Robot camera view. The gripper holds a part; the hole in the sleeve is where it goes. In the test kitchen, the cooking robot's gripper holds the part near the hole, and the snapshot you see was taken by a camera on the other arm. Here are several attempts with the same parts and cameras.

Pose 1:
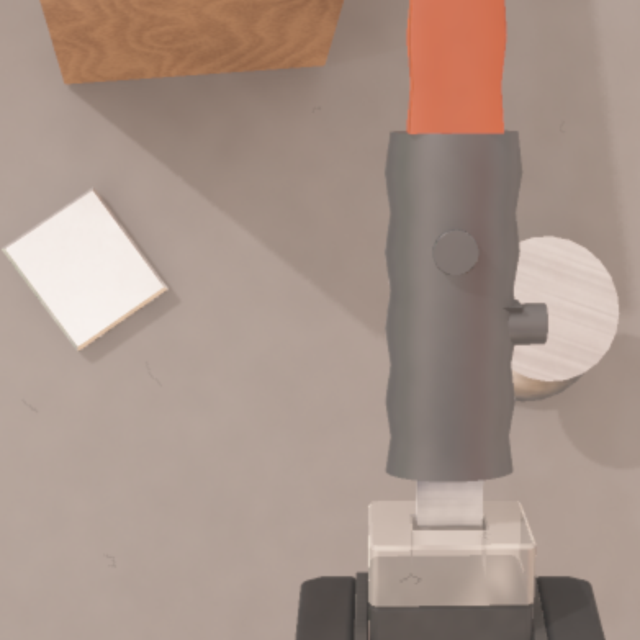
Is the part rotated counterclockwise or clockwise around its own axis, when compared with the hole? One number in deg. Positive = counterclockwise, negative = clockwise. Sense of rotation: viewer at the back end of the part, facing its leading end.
0

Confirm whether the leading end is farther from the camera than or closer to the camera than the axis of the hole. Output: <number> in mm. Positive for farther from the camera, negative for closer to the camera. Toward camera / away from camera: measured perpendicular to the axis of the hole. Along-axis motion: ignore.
0

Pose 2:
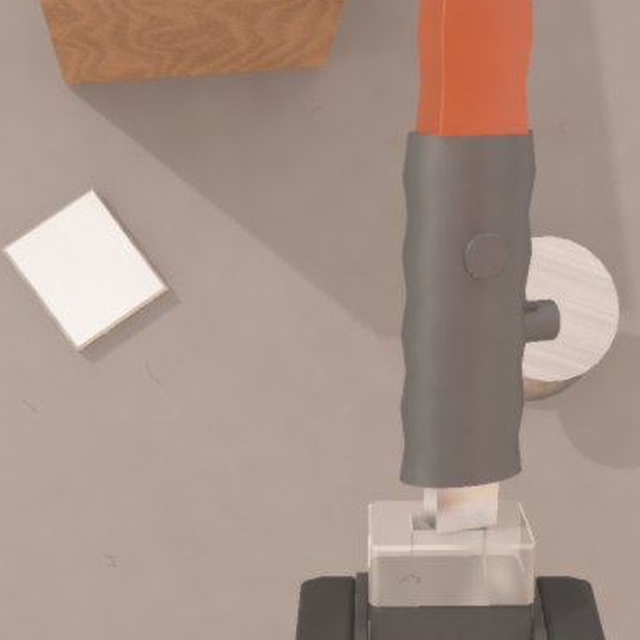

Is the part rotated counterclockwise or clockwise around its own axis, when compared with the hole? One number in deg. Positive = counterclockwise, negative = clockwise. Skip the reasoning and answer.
19

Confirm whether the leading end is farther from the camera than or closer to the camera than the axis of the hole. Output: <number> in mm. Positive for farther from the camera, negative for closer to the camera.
-1

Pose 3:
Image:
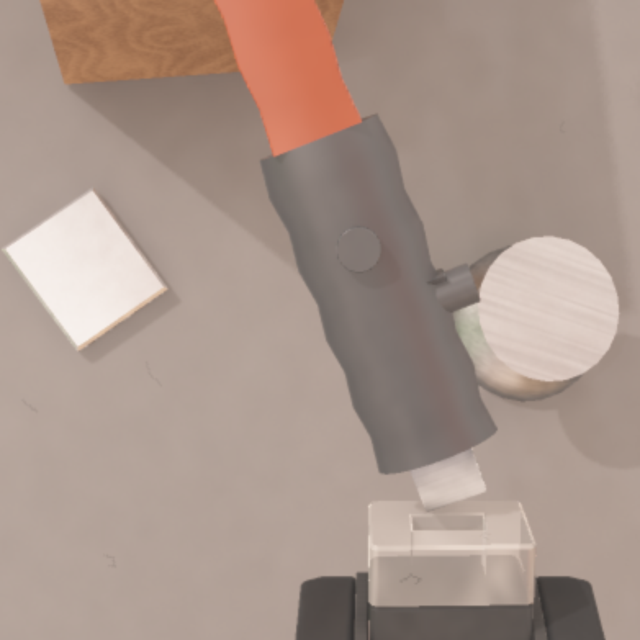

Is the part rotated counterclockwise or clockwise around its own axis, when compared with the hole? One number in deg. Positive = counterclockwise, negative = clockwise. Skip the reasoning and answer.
0

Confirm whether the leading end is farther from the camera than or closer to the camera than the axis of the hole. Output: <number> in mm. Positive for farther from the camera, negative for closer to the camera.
2

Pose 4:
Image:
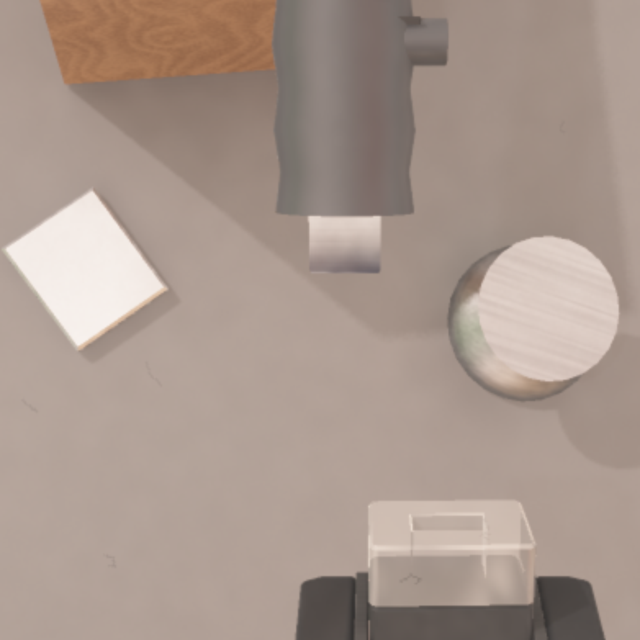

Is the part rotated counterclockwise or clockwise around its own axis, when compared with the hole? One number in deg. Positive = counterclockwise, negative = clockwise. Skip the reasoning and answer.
0

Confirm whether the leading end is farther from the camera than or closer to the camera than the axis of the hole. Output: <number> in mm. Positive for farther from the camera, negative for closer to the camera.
-2

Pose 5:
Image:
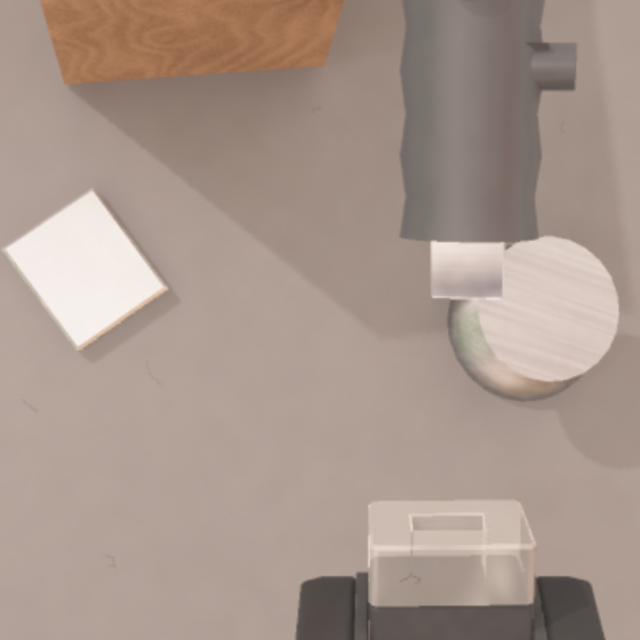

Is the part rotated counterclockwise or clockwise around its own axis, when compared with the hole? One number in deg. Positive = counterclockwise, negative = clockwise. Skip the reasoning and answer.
-9

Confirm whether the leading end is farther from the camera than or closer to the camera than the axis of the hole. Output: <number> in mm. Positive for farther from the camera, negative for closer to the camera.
-3

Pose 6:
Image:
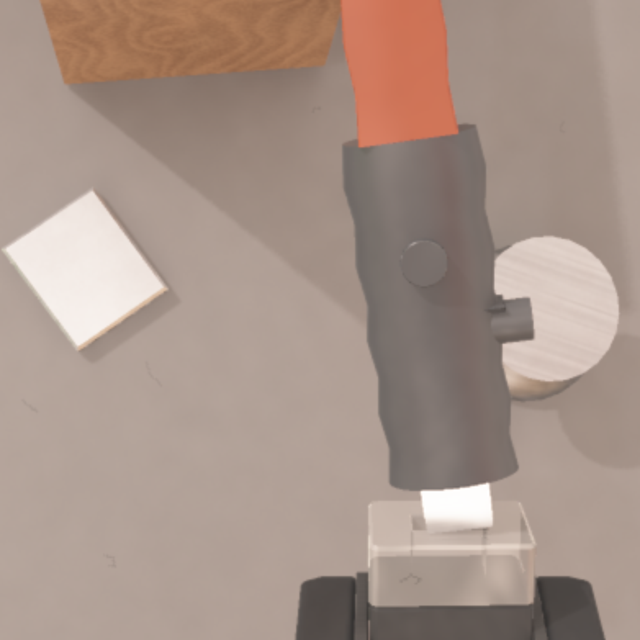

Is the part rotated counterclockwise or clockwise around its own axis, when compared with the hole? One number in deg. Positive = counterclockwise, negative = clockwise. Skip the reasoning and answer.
-3

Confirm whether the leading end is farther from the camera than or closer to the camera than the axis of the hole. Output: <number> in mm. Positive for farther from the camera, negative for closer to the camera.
-2

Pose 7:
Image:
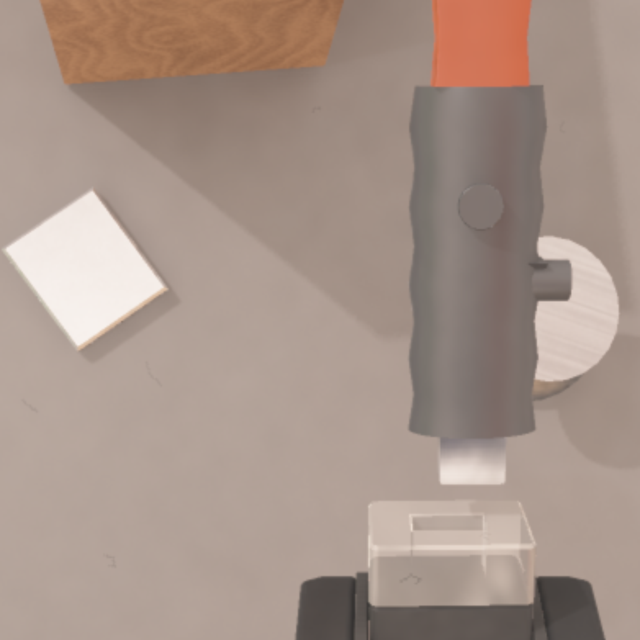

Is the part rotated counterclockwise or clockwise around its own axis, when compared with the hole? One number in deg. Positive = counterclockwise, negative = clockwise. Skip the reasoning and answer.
0

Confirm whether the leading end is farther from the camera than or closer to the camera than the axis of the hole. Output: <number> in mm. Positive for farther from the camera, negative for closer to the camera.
2
